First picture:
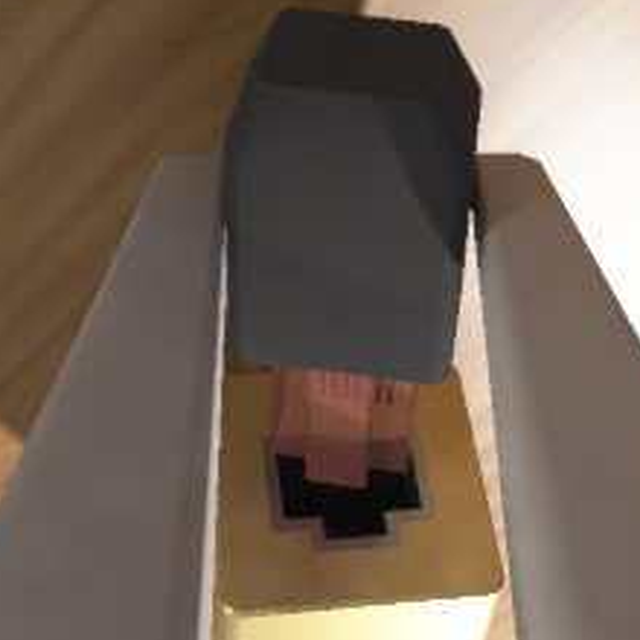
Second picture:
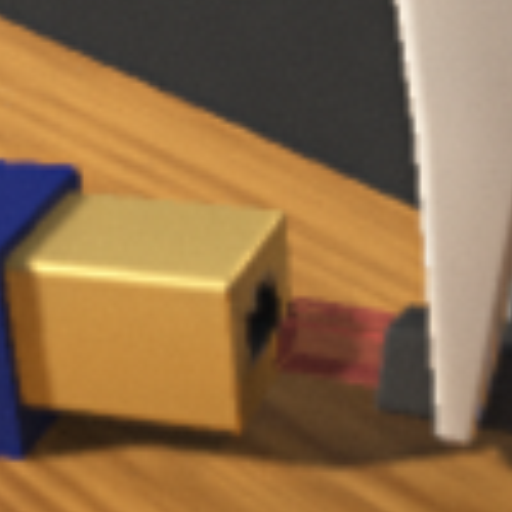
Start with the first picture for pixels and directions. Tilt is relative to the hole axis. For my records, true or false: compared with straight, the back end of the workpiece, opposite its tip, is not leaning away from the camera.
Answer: False

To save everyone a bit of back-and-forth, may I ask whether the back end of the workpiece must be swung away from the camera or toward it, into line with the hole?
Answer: Toward

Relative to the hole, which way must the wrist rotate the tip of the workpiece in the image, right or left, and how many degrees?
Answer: Left, 4 degrees

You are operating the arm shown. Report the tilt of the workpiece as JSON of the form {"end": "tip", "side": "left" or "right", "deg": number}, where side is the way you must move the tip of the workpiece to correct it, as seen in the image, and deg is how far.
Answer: {"end": "tip", "side": "left", "deg": 4}

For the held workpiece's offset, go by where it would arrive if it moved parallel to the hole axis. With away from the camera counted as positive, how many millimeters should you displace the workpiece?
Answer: -2.3 mm

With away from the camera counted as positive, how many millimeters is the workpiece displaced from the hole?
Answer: 2.3 mm

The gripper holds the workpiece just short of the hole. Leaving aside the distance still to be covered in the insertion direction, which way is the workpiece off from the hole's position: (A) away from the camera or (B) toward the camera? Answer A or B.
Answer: A

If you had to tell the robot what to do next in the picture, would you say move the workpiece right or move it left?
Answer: I'd say move it right.

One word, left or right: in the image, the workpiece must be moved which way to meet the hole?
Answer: right

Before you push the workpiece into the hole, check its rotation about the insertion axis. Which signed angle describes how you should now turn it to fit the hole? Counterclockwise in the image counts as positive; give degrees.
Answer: +17°

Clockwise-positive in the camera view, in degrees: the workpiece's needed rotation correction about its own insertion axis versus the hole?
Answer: -17°

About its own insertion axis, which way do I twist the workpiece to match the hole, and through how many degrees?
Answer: Counterclockwise, through 17 degrees.
